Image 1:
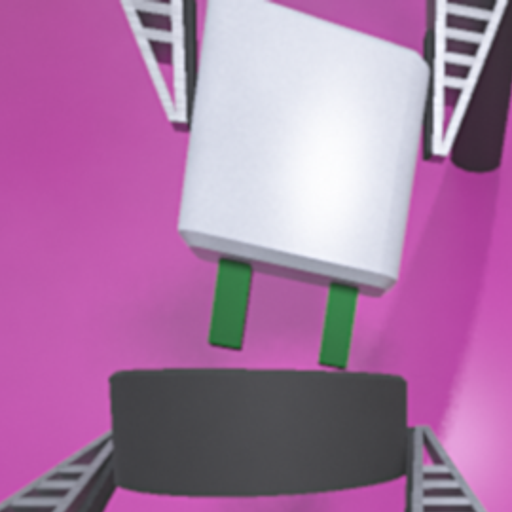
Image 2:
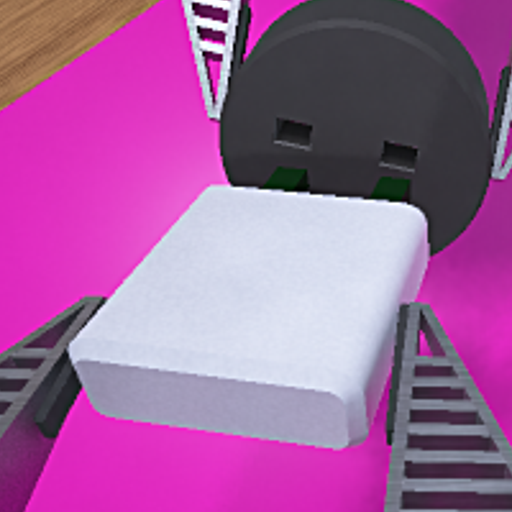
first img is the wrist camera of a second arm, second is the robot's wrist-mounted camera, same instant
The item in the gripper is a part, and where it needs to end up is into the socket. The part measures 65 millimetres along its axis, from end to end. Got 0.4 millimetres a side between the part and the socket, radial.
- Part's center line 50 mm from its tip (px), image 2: (253, 334)
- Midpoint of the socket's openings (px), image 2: (346, 145)
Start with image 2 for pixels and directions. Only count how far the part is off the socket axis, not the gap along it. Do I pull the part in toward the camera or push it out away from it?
Pull it in toward the camera, 5.9 mm.
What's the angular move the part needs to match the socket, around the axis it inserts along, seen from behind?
12 degrees clockwise
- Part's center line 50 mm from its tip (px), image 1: (314, 117)
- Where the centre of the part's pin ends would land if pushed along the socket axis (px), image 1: (280, 375)
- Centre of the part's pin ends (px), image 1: (279, 358)
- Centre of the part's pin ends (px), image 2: (345, 180)
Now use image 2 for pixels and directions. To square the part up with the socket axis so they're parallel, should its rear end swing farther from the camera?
No
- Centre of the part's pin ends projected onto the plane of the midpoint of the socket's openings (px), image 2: (347, 172)
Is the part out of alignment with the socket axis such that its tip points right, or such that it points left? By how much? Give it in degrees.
Right, 9°
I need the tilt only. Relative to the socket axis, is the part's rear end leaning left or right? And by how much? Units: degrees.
Left, 9°
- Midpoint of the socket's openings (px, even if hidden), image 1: (276, 374)
